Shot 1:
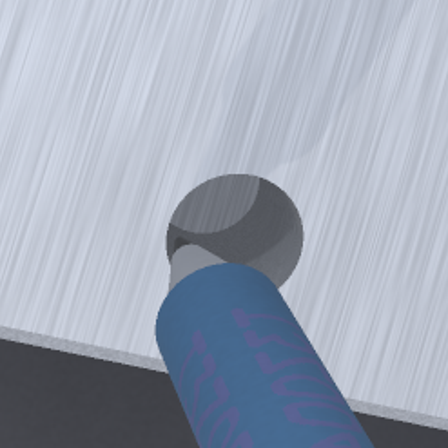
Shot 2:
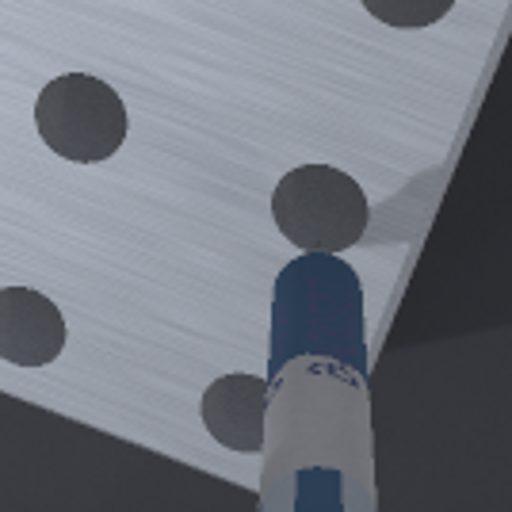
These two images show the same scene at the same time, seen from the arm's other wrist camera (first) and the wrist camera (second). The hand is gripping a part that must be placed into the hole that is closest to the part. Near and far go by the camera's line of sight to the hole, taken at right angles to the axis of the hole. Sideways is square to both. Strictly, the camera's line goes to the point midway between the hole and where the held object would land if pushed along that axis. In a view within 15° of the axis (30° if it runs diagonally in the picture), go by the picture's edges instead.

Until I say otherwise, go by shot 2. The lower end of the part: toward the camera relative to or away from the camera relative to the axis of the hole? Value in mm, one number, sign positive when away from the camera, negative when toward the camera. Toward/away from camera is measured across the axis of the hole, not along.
4
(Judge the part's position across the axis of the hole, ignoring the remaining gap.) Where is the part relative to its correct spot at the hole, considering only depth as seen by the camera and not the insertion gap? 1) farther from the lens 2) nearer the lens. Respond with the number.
1
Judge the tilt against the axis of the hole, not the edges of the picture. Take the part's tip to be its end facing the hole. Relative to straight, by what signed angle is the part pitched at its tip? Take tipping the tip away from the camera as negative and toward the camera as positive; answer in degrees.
-12°
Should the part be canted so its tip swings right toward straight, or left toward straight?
Right
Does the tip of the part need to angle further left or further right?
Further right
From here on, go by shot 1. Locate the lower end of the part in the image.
(179, 242)
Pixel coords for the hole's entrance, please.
(235, 239)
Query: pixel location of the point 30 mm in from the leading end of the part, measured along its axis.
(253, 386)
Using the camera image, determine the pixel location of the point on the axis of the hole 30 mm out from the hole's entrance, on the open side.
(268, 302)
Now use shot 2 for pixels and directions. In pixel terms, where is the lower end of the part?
(317, 246)
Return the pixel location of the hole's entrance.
(319, 209)
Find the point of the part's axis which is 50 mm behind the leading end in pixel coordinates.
(317, 403)
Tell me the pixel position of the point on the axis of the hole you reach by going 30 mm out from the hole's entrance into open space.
(258, 318)
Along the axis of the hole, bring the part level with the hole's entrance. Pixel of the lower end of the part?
(318, 245)
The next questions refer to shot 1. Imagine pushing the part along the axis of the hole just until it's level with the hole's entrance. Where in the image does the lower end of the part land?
(179, 241)
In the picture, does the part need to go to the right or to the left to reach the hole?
It needs to go to the right.
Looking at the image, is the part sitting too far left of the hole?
Yes
